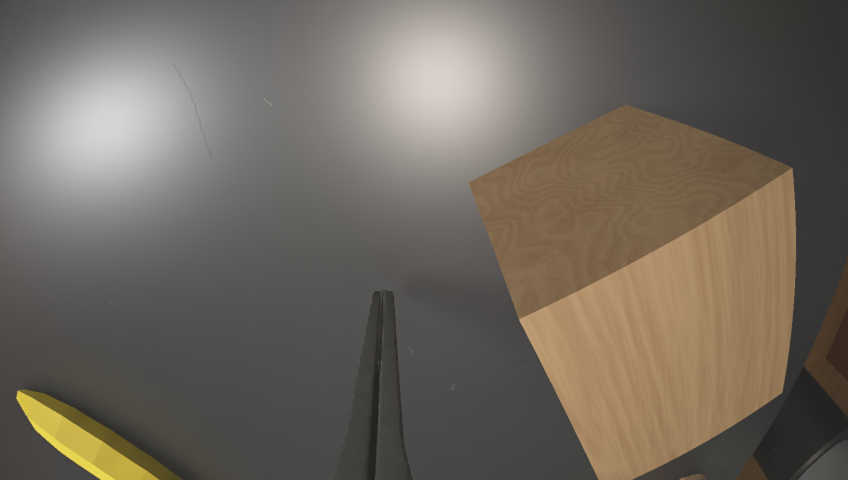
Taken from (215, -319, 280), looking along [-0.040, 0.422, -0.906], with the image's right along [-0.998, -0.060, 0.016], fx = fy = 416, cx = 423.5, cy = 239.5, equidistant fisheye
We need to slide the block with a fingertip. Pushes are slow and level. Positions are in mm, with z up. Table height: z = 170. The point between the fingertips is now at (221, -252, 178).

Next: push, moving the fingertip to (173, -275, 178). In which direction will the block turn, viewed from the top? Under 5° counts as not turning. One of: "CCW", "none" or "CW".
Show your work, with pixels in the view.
The push goes from (384, 296) to (557, 234).
In the view, it goes mostly right.
The center of mass is at (629, 284). Projected to the push's height, it's at (594, 241).
The push's line passes above the center of mass.
Pushing right, above the center of mass, turns it clockwise.
Answer: CW
